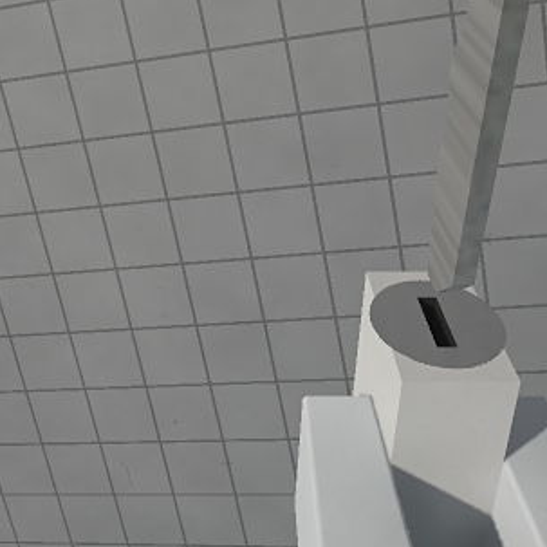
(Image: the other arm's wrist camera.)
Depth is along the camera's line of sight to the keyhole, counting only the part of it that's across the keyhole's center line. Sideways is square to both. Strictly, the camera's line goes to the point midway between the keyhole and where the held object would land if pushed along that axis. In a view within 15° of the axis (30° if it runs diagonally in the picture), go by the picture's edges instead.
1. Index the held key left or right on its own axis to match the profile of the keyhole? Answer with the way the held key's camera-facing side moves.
Left
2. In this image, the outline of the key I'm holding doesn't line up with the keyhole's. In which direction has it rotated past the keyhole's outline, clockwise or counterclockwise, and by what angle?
Counterclockwise, 4°.
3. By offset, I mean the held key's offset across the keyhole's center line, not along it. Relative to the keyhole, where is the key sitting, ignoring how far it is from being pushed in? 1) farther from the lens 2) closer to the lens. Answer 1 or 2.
2
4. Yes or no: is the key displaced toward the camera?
Yes
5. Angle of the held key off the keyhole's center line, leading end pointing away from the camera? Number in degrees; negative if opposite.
+4
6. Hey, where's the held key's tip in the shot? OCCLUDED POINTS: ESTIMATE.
[442, 282]
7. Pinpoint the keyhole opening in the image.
[436, 321]
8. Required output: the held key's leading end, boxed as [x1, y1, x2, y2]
[427, 273, 457, 292]
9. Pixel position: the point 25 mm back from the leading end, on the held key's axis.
[489, 12]
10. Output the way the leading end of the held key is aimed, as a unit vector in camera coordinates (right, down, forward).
[0.01, 0.88, 0.47]
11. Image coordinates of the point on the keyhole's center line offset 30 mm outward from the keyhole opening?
[479, 46]
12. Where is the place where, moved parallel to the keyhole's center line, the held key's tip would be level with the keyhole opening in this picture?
[425, 389]
